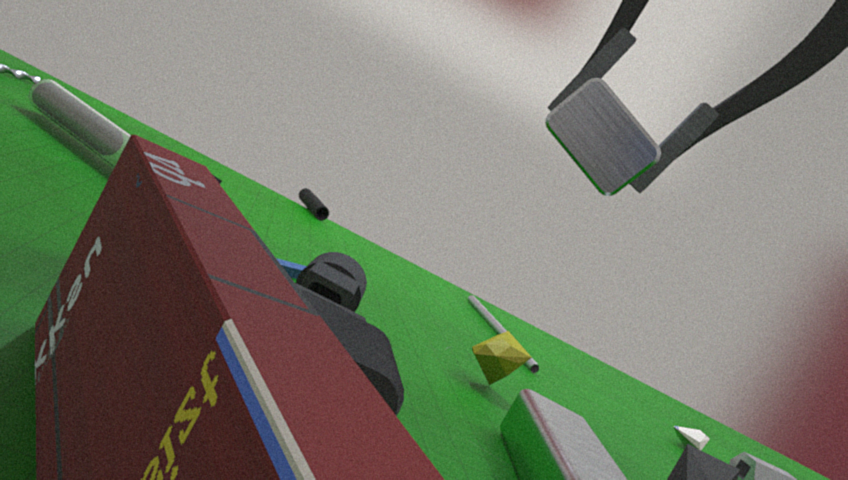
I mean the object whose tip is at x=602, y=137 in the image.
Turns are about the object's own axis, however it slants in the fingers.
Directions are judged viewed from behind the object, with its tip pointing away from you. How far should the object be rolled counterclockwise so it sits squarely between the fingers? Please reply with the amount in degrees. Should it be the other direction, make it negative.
-7

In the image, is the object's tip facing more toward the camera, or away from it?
Toward

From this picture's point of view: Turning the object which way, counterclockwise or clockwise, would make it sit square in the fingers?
Counterclockwise
